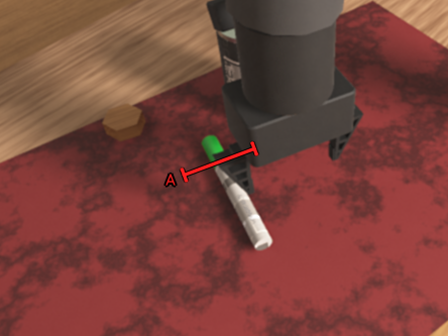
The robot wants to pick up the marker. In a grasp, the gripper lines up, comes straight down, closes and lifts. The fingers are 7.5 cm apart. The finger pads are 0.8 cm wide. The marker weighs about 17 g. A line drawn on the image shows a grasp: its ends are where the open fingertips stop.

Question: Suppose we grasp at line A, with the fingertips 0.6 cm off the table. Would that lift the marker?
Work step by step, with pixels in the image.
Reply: Open fingertips: [184, 174] and [254, 148]
Way in: clear.
The fingers overlap it by 1.0 cm from their tips.
Width at the pads: 1.5 cm
Once gripped, the pads press on it head-on.
Weight: about 17 g
Center of mass: [234, 188], 4.0 cm horizontally from the middle of where it's gripped
The pads can hold that.
Answer: Yes.
